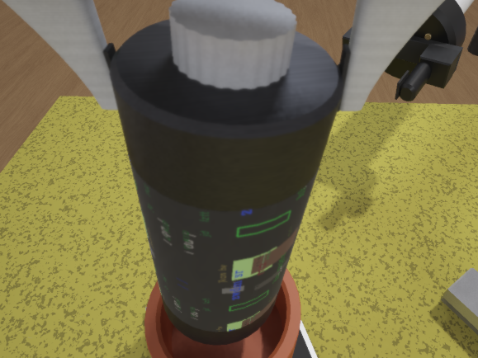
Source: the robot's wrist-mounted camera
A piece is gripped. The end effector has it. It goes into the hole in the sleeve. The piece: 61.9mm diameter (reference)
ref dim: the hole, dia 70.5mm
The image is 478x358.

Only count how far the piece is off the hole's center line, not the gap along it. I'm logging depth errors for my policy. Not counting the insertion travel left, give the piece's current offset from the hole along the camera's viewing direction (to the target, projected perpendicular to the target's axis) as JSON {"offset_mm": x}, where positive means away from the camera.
{"offset_mm": 7}
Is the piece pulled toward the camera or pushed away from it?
pushed
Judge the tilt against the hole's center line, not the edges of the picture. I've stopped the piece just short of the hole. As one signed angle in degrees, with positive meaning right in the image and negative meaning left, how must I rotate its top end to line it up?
-5°
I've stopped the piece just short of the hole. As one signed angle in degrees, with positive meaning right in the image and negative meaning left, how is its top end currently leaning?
5°
